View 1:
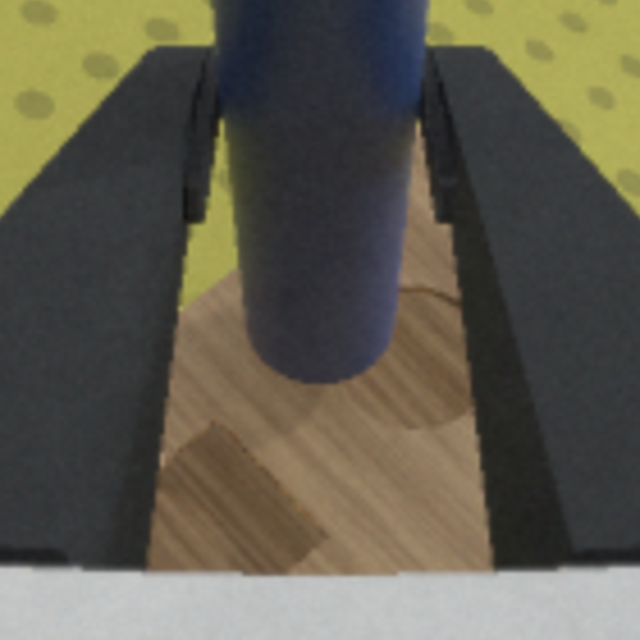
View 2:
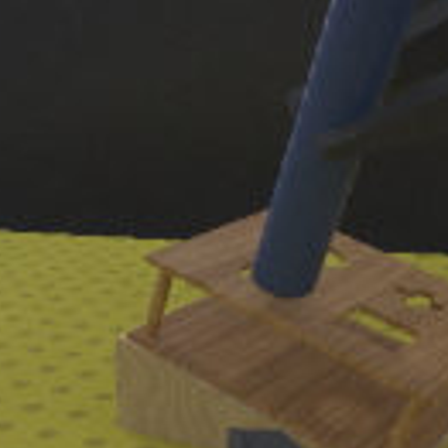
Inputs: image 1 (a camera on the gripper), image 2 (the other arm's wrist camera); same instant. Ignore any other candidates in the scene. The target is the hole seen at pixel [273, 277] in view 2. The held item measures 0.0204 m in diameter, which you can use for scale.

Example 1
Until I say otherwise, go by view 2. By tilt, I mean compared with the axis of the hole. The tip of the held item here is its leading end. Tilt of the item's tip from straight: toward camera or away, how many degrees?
Away, 5°
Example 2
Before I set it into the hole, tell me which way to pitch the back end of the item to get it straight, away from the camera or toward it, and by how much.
Away from the camera by 5°
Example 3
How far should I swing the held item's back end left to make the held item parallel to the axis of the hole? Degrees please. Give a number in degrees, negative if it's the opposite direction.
0
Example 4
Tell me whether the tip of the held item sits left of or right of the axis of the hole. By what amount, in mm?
right, 3.0 mm
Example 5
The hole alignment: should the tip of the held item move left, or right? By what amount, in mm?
left, 3.0 mm
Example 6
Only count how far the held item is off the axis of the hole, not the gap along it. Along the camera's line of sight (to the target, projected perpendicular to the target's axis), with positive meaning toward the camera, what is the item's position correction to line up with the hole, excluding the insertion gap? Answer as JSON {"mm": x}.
{"mm": -13.4}
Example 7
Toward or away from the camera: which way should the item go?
Away from the camera
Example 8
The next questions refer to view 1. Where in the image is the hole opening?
(414, 355)
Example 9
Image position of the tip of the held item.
(319, 322)
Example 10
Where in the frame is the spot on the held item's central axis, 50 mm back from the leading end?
(319, 113)
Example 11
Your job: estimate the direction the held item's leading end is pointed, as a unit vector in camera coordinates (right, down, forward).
[0.00, 0.58, 0.81]
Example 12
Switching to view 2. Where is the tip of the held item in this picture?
(281, 284)
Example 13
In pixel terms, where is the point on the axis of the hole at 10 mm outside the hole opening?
(282, 249)
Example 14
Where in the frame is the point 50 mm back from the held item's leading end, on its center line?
(332, 127)
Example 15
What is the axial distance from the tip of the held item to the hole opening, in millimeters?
4.0 mm
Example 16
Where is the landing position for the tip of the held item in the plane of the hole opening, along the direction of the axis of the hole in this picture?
(277, 296)
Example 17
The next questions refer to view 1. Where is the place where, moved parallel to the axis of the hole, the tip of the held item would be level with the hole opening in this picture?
(317, 333)
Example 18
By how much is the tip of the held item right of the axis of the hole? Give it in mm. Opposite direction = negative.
-13.7
